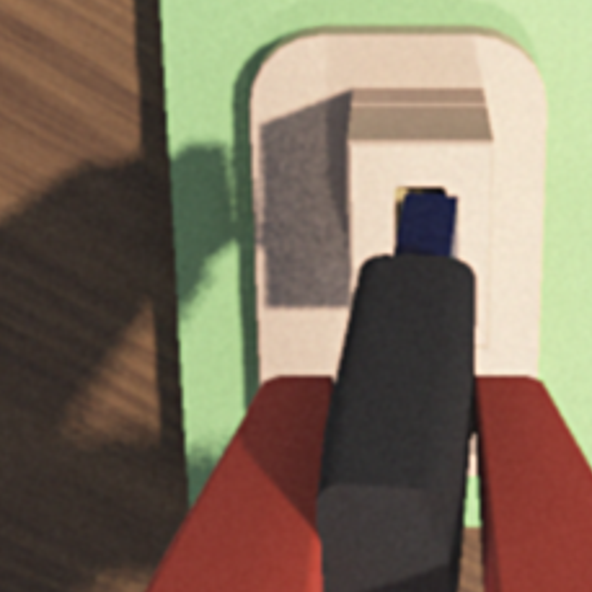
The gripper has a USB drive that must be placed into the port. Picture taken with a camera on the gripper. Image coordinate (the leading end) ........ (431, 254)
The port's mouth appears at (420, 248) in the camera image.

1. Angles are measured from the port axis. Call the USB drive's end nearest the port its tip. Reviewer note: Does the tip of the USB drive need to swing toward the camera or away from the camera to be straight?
The tip needs to swing 12° away from the camera.

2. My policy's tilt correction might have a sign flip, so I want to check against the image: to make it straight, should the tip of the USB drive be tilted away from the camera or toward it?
The tip should be tilted away from the camera.

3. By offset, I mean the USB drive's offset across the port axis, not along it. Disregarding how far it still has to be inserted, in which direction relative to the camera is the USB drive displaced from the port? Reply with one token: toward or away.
toward

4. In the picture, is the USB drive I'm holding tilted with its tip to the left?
No

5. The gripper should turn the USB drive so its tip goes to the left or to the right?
So the tip goes to the left.

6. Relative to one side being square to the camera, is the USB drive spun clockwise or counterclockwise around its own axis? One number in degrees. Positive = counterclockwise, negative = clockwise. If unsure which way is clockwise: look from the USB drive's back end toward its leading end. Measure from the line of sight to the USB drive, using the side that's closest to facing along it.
+7

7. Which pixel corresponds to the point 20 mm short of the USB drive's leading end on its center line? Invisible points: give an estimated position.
(408, 410)

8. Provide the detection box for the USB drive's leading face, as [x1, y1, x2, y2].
[403, 191, 459, 314]

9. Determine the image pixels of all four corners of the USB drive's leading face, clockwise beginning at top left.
(403, 191), (459, 193), (457, 314), (404, 312)

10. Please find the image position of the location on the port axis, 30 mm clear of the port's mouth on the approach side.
(424, 392)

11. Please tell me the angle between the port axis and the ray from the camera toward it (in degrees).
22°

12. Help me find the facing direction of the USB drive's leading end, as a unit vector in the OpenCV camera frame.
[0.10, -0.53, 0.84]

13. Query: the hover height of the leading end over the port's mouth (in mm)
18.4 mm

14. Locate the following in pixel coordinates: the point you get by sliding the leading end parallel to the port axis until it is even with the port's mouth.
(427, 181)

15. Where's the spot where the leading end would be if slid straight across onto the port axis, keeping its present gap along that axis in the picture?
(422, 328)
